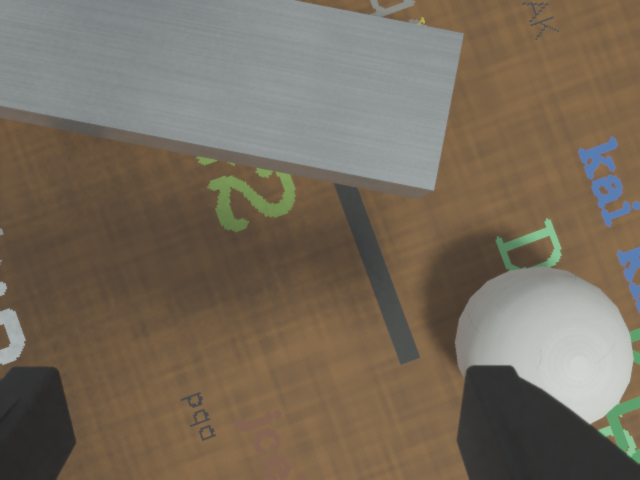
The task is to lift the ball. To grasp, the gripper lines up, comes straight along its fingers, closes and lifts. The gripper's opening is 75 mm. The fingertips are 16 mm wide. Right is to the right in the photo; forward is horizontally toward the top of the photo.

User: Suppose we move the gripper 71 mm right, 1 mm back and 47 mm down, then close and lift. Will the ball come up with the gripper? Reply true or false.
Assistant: true

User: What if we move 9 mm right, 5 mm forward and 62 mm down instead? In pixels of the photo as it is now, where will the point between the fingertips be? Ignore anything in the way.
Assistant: (313, 331)
